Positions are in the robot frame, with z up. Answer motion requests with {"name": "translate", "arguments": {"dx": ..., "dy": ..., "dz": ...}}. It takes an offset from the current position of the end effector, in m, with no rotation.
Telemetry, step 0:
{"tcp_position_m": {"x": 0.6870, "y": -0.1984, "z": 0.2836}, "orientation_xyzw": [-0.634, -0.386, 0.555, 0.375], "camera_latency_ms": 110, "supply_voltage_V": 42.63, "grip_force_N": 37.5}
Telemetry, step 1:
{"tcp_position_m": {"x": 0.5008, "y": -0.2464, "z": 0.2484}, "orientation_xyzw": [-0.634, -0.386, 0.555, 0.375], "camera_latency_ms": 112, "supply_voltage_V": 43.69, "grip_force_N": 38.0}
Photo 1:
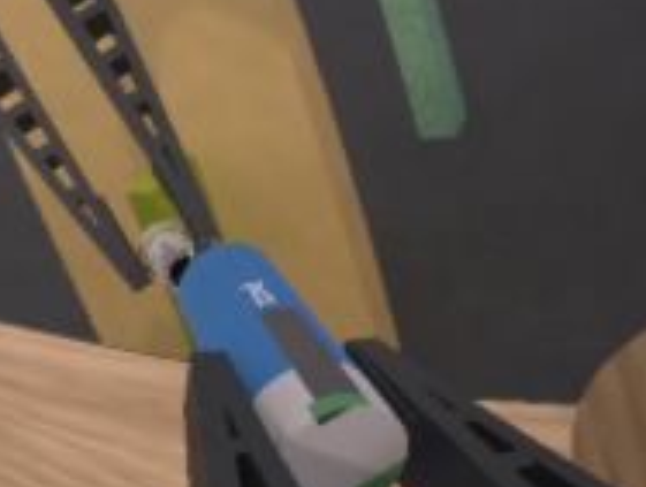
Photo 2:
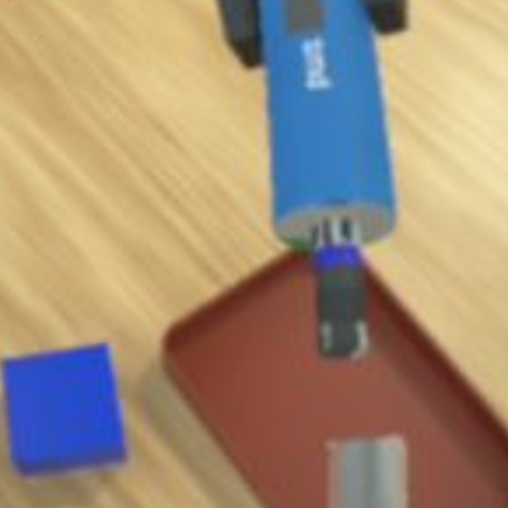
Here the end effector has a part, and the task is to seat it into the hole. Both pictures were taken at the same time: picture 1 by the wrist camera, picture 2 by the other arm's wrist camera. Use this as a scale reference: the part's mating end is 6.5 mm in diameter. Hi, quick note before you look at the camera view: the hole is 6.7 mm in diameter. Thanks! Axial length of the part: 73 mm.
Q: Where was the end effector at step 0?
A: {"x": 0.6870, "y": -0.1984, "z": 0.2836}
